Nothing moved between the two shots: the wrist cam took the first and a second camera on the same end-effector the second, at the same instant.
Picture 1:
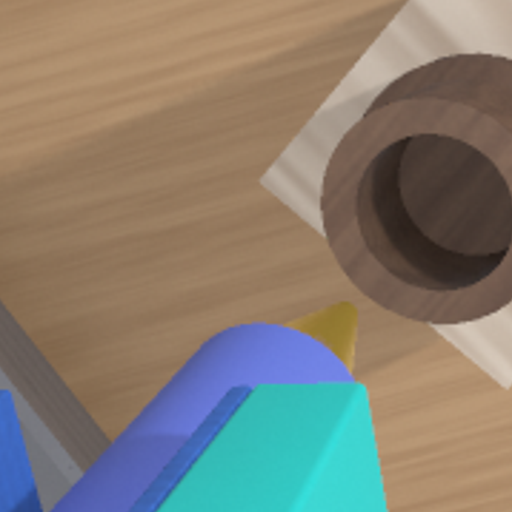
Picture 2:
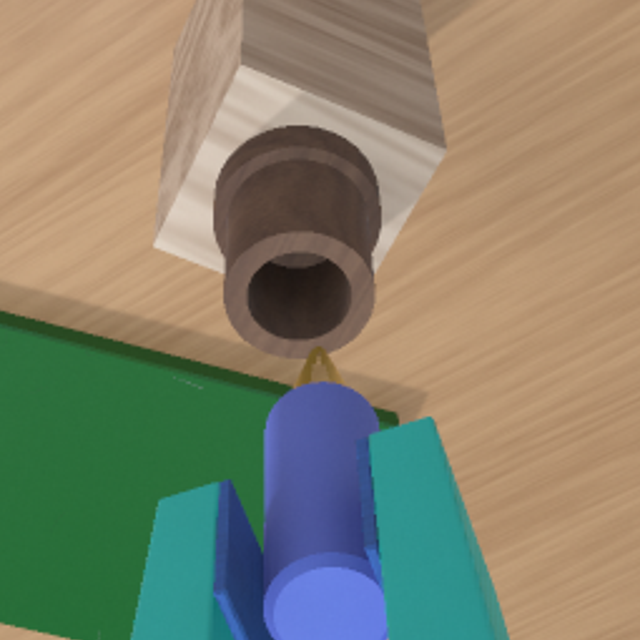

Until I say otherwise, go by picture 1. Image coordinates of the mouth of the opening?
(435, 213)

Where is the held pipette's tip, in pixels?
(345, 312)

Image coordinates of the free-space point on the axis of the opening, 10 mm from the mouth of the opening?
(414, 231)

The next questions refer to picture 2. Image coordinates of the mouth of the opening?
(299, 297)

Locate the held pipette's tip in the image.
(318, 353)

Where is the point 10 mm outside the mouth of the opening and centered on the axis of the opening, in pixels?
(300, 337)

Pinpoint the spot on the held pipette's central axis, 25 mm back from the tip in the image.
(323, 452)

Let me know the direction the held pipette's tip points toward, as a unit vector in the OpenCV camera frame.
[0.03, -0.48, 0.88]

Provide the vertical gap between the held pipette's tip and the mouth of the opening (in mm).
22.0

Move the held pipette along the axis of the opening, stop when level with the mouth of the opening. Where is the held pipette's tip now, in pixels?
(314, 261)

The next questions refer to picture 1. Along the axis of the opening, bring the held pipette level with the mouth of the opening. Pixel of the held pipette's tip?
(399, 265)

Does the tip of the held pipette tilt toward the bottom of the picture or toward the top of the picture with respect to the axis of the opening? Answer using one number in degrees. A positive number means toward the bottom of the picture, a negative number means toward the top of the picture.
-8

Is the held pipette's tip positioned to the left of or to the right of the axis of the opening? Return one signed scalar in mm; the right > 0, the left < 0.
-3.8

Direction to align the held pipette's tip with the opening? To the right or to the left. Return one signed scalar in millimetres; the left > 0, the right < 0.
-3.8

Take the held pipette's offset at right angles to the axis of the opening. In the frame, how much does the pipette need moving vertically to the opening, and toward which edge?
4.8 mm, toward the top edge

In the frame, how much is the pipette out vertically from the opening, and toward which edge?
4.8 mm, toward the bottom edge

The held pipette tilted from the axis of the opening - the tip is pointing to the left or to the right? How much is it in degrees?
3° right
